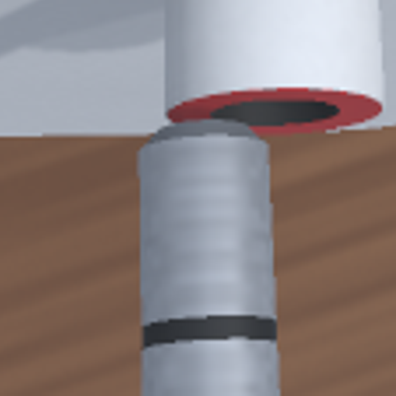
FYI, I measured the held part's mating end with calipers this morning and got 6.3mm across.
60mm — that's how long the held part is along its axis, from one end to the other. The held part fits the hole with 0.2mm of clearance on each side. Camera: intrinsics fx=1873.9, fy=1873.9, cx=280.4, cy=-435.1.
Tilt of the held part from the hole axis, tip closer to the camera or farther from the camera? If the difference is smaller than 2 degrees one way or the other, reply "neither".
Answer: neither

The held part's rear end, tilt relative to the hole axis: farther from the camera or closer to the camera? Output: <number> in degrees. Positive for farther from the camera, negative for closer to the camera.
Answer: -1

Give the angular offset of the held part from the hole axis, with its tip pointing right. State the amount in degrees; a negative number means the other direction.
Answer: -1

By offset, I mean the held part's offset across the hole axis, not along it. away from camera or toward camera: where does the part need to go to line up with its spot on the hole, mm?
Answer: away from camera, 2.2 mm

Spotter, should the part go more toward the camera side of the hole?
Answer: No

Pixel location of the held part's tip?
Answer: [202, 129]

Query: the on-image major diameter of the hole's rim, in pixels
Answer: 131

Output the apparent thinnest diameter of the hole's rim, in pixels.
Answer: 28

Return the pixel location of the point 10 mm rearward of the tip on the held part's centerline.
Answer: [209, 347]

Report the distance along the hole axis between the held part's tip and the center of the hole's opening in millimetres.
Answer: 1.2 mm

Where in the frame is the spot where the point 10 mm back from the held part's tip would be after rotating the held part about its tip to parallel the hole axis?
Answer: [205, 347]

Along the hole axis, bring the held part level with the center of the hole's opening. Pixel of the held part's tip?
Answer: [202, 105]
